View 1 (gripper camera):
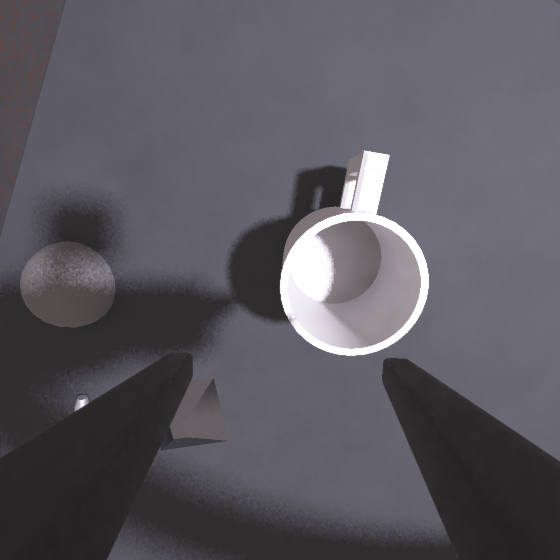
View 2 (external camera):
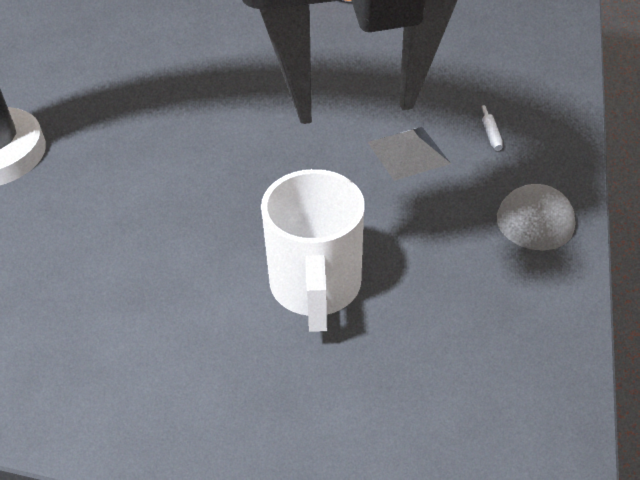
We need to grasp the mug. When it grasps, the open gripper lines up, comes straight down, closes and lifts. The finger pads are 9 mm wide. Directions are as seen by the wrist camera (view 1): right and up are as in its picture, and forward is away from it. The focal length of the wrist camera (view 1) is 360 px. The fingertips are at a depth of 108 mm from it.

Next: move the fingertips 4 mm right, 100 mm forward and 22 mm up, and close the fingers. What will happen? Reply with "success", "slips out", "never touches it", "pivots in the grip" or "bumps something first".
success

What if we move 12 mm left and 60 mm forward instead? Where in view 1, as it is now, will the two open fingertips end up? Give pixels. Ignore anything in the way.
(197, 335) and (320, 337)

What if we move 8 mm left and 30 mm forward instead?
(190, 346) and (338, 350)

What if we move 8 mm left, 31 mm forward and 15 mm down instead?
(192, 385) and (338, 389)

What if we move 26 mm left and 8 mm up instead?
(106, 337) and (294, 342)

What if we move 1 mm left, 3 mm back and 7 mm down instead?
(187, 392) and (383, 398)

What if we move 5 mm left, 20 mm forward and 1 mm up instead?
(193, 348) and (353, 352)
